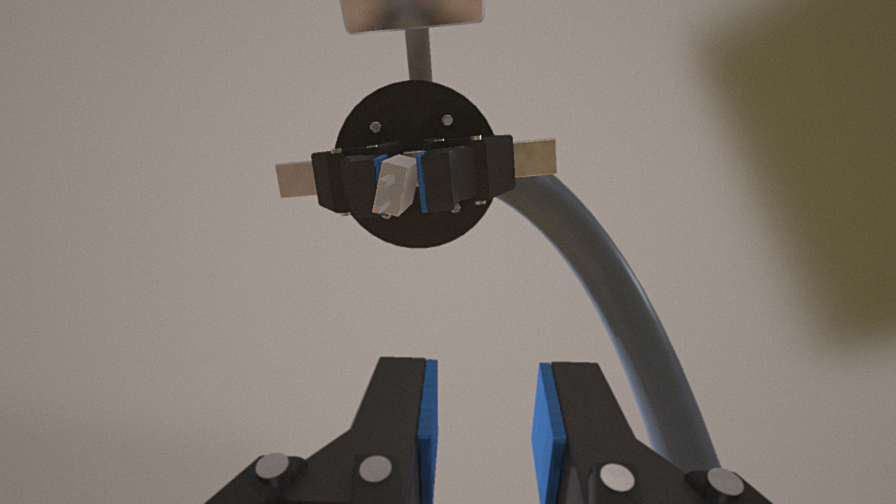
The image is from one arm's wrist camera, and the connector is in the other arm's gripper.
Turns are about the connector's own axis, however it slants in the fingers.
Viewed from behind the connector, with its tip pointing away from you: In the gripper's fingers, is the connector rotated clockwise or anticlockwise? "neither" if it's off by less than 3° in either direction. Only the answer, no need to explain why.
Anticlockwise

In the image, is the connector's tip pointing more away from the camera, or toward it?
Toward
